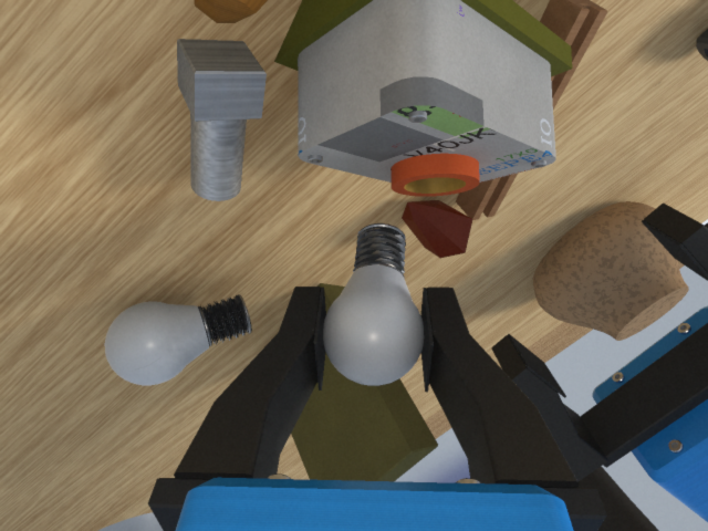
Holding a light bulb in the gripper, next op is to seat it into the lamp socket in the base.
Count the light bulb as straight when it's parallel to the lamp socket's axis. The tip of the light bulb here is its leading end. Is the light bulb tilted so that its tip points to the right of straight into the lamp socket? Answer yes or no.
yes
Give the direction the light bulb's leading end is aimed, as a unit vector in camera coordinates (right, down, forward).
[0.10, -0.84, 0.54]
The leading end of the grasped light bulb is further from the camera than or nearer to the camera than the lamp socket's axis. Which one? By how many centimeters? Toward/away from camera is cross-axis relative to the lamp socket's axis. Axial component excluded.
2.0 cm further
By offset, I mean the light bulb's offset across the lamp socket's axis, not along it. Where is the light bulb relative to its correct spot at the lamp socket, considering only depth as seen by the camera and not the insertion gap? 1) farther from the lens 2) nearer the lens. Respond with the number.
1
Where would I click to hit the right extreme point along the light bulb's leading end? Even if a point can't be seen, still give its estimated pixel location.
(404, 237)
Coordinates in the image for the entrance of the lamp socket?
(434, 186)
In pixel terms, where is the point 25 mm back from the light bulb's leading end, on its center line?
(376, 301)
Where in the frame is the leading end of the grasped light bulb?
(381, 236)
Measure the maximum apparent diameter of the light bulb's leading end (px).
45
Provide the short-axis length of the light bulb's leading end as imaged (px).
26
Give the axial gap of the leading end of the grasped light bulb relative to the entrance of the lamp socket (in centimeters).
1.2
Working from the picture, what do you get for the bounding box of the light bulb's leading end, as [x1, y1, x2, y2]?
[359, 223, 404, 249]
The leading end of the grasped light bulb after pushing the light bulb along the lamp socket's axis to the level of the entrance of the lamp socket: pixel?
(381, 203)
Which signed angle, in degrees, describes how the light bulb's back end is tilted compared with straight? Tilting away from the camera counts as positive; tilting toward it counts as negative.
-27°
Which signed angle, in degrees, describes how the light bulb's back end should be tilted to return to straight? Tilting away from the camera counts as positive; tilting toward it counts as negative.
+27°
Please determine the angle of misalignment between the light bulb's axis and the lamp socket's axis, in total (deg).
27
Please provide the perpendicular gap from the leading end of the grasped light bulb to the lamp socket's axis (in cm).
2.7
